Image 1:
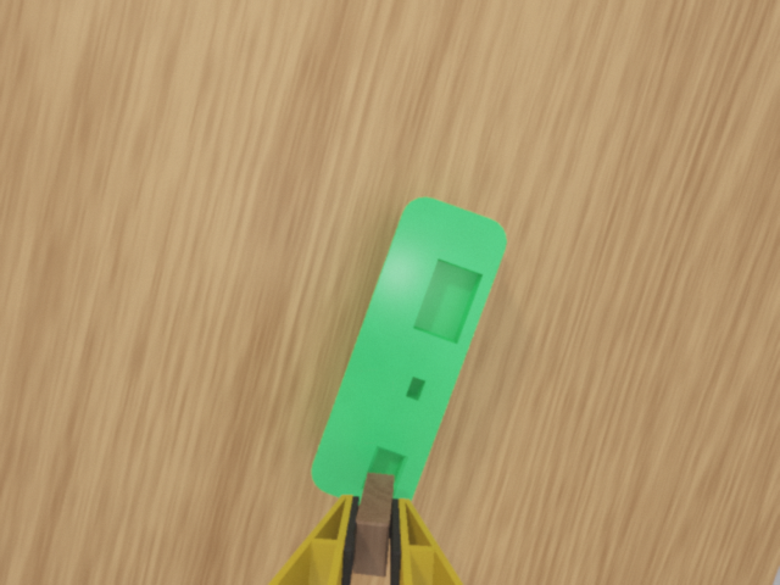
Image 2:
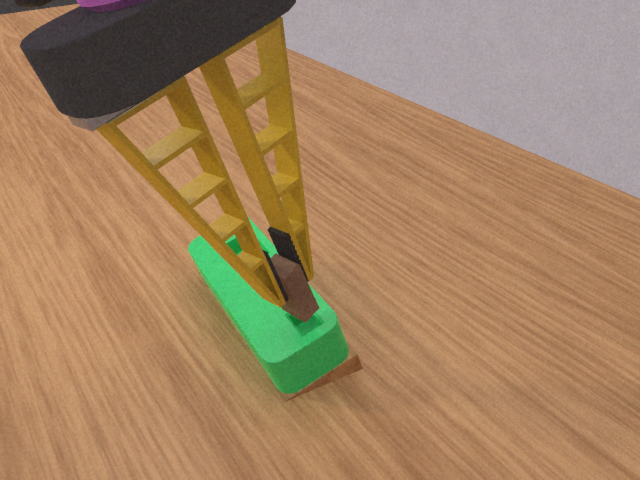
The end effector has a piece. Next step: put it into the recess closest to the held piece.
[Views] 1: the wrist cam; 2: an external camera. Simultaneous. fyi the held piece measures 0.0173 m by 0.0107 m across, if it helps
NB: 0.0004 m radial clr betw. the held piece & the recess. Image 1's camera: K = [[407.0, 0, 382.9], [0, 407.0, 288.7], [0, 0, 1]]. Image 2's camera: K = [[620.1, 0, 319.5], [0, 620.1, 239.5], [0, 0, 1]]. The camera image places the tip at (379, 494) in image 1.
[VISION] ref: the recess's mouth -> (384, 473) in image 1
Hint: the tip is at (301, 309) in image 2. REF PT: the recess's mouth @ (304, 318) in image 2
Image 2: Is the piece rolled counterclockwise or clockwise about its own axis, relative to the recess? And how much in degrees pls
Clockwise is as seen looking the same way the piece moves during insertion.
Counterclockwise, 16°
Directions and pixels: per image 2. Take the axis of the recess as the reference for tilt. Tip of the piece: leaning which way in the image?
Right
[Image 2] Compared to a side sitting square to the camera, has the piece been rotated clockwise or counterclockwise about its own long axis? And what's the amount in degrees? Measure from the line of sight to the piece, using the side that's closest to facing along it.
Counterclockwise, 26°
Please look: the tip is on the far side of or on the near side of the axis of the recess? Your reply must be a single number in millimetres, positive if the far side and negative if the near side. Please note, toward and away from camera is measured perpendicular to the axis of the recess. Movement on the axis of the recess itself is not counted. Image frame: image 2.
-4
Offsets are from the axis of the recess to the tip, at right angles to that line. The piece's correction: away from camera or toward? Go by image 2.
Away from the camera.
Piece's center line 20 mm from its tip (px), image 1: (374, 524)
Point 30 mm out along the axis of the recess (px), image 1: (381, 516)
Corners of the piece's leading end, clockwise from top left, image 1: (369, 473), (392, 475), (390, 515), (366, 512)
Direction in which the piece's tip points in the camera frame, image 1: [0.08, -0.03, 1.00]
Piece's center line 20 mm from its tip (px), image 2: (288, 283)
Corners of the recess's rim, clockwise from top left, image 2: (287, 314), (305, 303), (321, 322), (303, 334)
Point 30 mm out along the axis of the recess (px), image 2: (287, 278)
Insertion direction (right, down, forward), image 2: [0.26, 0.73, 0.63]
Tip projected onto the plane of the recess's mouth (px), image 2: (306, 322)
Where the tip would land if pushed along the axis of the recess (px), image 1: (380, 481)
